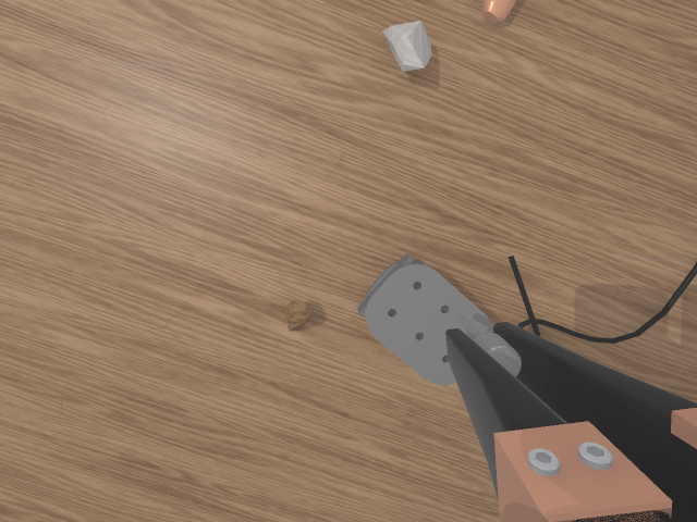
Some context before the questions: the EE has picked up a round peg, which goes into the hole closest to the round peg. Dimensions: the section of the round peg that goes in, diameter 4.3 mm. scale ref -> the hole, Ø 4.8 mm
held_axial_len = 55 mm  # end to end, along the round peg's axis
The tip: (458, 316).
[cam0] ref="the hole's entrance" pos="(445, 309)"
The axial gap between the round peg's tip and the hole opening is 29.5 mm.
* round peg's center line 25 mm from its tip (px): (474, 334)
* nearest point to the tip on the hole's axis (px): (460, 326)
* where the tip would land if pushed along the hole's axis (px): (443, 300)
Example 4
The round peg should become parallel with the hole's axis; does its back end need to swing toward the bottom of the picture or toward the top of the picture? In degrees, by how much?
0°
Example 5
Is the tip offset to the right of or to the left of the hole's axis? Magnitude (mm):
1.4 mm left
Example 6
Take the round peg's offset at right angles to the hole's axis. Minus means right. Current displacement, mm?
1.4 mm
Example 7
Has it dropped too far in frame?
No
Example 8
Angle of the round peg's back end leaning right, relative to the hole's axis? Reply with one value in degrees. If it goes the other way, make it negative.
-2
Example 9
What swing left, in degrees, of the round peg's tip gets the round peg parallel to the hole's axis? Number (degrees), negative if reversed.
2
